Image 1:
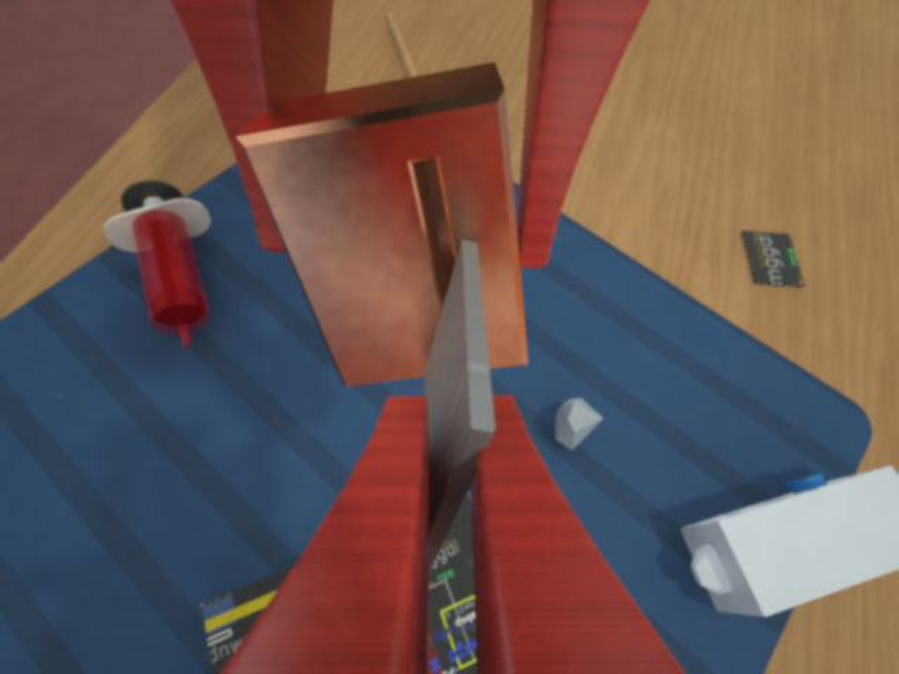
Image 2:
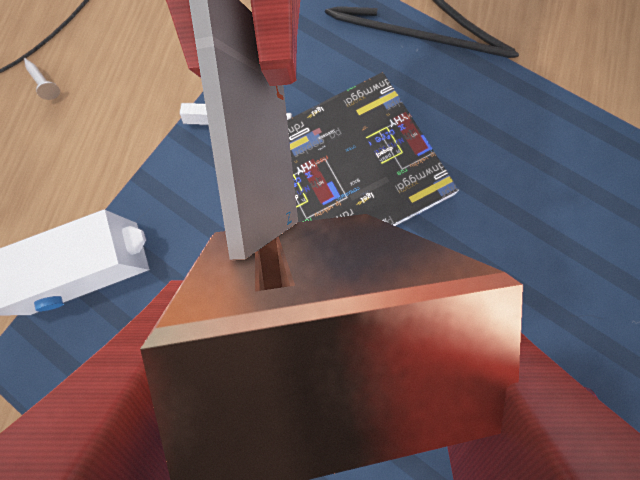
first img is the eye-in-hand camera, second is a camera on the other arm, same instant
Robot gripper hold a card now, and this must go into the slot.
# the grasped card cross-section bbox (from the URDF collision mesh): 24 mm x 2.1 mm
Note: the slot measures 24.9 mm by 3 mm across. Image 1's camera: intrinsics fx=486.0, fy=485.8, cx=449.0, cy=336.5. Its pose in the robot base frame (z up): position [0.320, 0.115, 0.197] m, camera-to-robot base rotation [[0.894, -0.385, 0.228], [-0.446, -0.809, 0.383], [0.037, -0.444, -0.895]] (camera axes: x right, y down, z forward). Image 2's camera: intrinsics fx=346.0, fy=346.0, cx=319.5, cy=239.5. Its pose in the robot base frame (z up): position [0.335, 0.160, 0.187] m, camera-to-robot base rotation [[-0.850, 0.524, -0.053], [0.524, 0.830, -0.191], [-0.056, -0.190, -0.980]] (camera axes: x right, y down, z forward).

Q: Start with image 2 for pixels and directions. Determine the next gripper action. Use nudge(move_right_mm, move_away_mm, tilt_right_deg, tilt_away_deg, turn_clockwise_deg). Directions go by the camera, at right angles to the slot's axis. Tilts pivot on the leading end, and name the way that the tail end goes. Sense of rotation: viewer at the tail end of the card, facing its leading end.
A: nudge(-0.5, -9.8, 0, 0, -23)
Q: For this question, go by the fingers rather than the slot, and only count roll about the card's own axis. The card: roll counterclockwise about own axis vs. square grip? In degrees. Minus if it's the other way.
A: -14
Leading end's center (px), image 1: [448, 311]
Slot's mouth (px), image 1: [441, 252]
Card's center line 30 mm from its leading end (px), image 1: [449, 489]
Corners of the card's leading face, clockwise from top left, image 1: [461, 238], [477, 242], [438, 370], [425, 367]
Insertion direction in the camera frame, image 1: [0.00, -0.64, 0.77]
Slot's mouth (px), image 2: [269, 254]
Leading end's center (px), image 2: [271, 238]
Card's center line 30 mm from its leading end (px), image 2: [244, 25]
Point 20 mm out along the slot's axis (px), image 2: [248, 89]
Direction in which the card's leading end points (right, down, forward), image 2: [0.09, 0.97, 0.22]
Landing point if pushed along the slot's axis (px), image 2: [271, 239]
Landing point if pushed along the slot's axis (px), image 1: [448, 310]
